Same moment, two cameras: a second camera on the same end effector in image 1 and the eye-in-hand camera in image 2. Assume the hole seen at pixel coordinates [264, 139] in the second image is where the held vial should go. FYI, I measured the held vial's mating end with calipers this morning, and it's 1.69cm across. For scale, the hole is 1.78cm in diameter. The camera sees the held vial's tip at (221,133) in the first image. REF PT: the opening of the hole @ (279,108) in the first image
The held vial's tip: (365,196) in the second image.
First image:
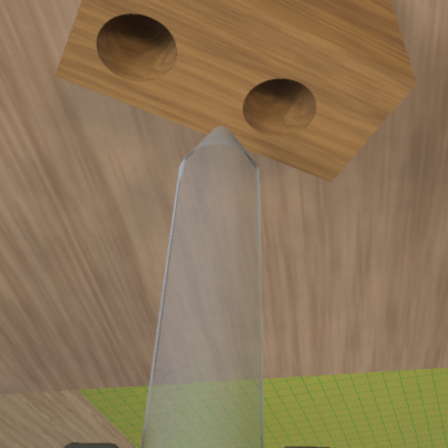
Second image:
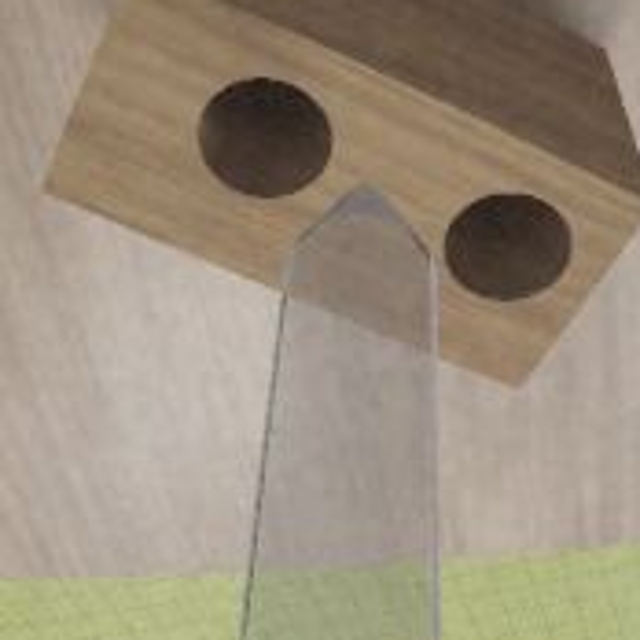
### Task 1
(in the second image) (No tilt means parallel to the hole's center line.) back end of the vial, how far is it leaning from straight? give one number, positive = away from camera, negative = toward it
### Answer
+5°

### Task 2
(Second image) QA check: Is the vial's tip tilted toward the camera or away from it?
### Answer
The tip is tilted 5° toward the camera.

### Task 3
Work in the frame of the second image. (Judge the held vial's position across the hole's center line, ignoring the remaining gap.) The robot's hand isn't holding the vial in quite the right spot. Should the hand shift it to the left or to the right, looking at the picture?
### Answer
It should shift it to the left.

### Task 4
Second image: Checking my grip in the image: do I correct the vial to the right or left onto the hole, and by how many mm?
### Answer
Left, 13.6 mm
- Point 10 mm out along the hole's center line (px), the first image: (281,136)
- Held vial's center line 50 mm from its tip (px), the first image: (211,310)
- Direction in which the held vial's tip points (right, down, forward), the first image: [0.00, -0.64, 0.77]
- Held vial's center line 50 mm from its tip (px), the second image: (346,521)
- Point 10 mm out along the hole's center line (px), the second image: (255,178)
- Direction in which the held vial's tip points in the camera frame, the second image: [0.00, -0.64, 0.77]
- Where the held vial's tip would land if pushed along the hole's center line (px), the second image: (369,151)
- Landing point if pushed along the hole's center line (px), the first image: (223,102)
